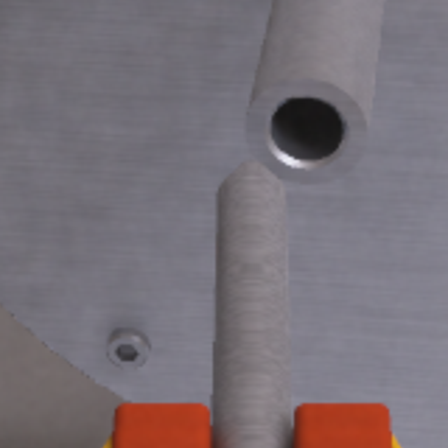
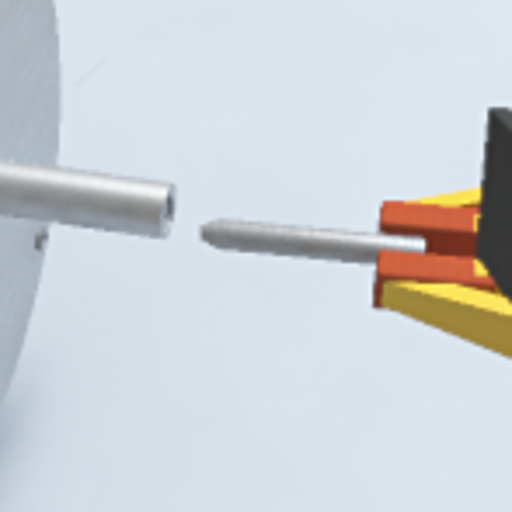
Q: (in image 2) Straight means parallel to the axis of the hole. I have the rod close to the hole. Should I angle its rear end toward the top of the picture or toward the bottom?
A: Bottom
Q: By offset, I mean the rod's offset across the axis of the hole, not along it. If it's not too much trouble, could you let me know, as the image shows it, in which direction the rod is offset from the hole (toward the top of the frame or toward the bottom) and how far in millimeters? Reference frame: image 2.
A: Toward the bottom of the frame, 2.7 mm
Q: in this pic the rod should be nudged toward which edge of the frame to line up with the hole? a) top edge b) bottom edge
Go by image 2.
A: a
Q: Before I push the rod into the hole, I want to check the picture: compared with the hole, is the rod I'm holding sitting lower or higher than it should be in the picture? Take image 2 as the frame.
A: lower
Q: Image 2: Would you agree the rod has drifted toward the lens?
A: Yes
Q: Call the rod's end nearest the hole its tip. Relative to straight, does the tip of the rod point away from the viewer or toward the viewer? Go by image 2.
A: toward
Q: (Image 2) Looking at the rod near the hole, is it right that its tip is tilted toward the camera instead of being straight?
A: Yes
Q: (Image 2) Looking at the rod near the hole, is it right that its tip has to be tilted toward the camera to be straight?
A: No
